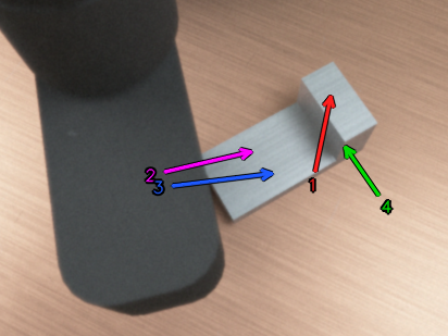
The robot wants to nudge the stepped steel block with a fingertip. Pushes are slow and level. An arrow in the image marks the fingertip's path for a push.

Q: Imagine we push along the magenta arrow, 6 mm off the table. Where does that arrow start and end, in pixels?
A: From (165, 171) to (250, 151)

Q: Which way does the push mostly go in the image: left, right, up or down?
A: right

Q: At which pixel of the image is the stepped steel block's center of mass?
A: (301, 137)

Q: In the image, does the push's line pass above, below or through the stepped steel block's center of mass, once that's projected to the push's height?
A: Through it

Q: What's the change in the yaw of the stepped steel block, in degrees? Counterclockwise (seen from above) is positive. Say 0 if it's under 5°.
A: 0
